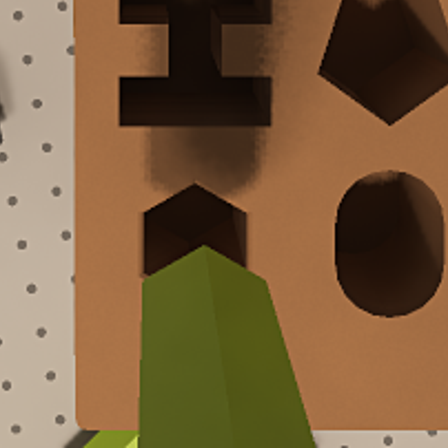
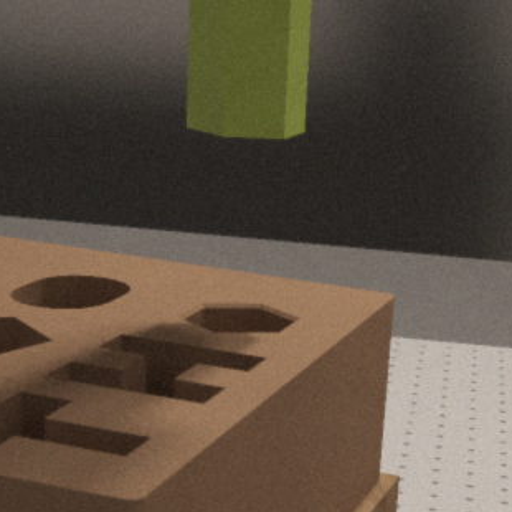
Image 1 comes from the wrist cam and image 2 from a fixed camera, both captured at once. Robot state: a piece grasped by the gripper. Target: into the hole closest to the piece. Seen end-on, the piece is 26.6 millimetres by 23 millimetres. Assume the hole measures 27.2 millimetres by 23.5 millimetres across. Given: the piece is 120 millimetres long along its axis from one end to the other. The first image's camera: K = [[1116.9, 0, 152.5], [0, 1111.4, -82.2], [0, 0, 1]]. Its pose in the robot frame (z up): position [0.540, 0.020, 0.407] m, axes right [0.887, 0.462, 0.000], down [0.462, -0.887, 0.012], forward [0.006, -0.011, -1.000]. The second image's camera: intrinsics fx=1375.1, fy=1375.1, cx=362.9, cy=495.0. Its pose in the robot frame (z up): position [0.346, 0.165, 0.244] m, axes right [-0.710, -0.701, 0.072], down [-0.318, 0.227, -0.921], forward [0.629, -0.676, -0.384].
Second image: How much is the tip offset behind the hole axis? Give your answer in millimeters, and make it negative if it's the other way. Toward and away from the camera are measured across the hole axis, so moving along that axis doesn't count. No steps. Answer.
0.2
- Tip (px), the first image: [204, 315]
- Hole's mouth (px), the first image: [194, 244]
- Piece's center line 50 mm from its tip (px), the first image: [220, 445]
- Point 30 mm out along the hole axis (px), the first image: [200, 290]
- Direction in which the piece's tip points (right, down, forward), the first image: [0.00, -0.01, 1.00]
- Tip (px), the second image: [246, 129]
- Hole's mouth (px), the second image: [239, 317]
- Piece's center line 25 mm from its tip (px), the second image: [250, 11]
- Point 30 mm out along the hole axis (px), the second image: [244, 189]
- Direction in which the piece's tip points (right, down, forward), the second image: [-0.07, 0.92, 0.38]
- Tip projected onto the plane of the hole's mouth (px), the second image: [238, 317]
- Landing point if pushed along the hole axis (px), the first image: [195, 244]
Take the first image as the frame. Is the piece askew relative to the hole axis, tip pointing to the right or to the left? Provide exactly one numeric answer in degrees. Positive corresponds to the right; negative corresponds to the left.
0
